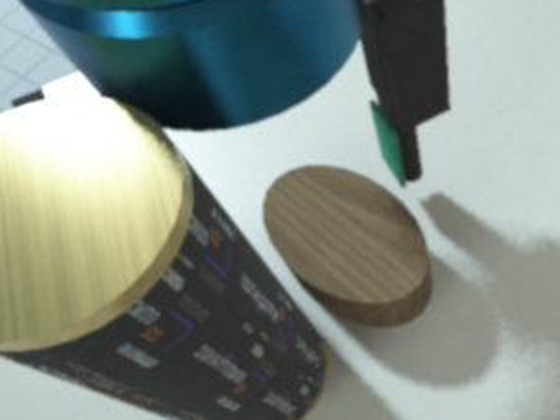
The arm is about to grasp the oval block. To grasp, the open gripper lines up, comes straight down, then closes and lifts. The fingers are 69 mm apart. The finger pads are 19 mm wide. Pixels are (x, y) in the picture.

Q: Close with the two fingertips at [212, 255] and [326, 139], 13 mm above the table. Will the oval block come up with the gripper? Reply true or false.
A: false
